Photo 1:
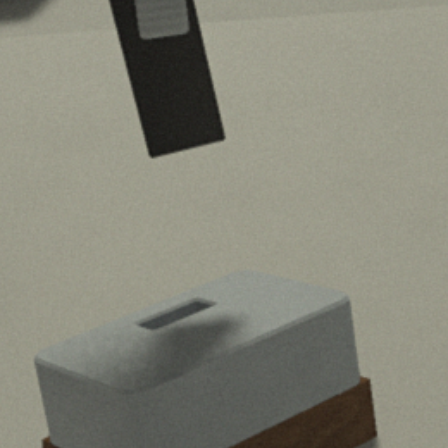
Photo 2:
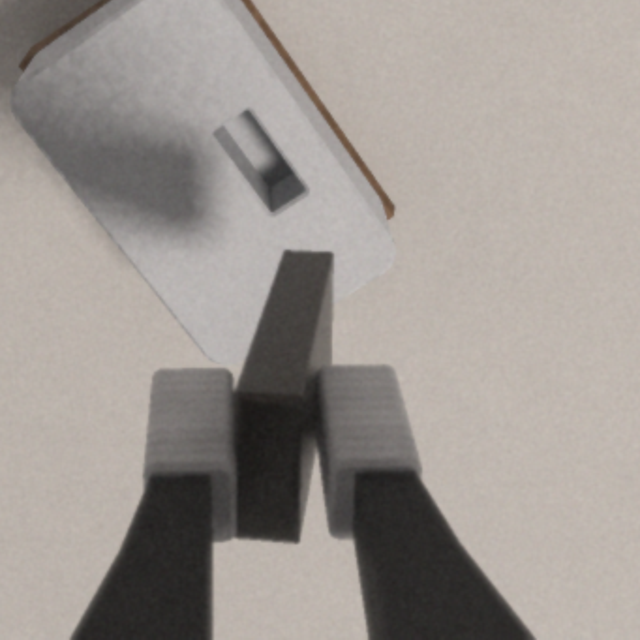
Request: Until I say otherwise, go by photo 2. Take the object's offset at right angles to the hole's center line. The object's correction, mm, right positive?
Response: -4.5 mm
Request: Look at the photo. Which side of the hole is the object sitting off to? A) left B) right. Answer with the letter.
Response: B
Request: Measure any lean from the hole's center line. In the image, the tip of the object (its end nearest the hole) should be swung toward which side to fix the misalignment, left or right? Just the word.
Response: left
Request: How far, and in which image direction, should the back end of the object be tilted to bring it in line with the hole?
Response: 8° to the right
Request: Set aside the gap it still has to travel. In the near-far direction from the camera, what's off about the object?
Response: It's too far from the camera.
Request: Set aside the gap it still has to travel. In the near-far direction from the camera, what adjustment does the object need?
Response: Move it nearer the camera.
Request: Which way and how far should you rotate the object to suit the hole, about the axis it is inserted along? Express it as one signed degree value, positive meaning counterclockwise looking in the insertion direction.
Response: +34°
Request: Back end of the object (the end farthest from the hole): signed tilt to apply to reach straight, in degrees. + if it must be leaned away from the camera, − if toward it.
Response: 5°
